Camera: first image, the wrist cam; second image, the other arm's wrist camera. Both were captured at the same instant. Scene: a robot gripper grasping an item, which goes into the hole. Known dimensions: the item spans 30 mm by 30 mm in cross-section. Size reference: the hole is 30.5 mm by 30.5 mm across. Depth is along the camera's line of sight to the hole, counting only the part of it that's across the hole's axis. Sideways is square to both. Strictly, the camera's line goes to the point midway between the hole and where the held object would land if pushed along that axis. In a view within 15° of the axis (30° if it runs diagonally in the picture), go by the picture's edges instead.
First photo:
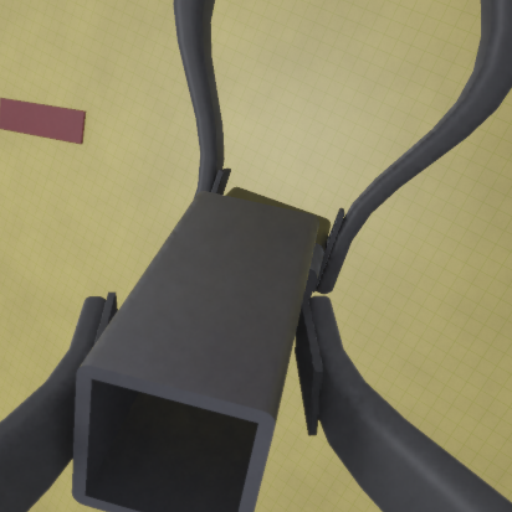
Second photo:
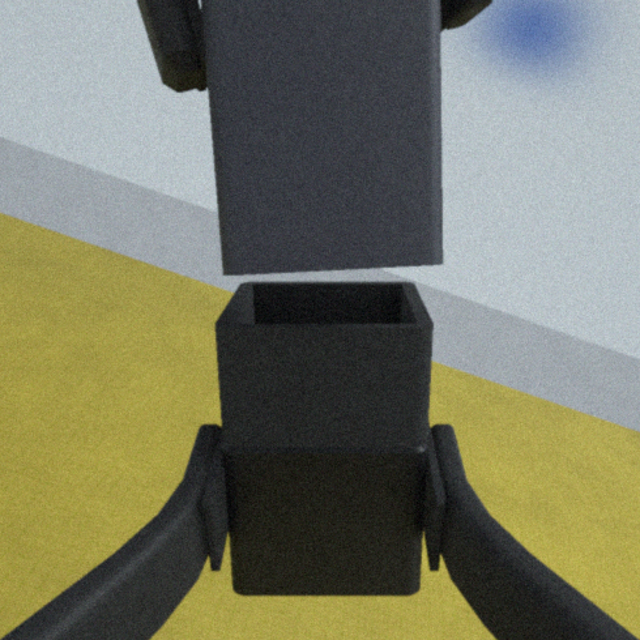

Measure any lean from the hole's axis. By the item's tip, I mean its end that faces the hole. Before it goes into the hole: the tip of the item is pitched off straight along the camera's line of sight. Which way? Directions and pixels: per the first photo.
Toward the lens
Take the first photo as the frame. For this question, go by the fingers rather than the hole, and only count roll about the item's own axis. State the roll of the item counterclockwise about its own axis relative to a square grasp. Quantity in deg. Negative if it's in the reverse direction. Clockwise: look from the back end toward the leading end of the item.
-8.4
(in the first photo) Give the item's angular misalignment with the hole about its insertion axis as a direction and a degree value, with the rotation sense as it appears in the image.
anticlockwise 6.9 deg
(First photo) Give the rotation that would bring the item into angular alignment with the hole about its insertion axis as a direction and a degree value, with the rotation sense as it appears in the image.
clockwise 6.9 deg
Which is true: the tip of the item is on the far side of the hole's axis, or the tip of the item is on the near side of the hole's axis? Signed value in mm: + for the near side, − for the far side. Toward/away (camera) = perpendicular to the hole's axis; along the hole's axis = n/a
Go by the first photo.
+18.3
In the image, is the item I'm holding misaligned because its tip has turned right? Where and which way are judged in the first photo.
No
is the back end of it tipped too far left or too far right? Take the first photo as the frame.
right
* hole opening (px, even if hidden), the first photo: (235, 307)
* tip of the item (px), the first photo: (247, 257)
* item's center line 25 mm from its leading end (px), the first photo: (226, 310)
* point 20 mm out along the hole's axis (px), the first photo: (218, 338)
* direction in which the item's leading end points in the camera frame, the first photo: [0.23, -0.46, 0.86]
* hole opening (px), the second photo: (325, 301)
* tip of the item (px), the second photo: (325, 265)
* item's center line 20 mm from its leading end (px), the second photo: (318, 127)
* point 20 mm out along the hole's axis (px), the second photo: (325, 188)
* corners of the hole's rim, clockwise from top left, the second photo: (252, 284), (401, 284), (417, 323), (230, 323)
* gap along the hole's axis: 10.1 mm
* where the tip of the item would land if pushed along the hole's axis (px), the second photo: (326, 329)
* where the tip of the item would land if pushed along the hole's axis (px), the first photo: (254, 245)
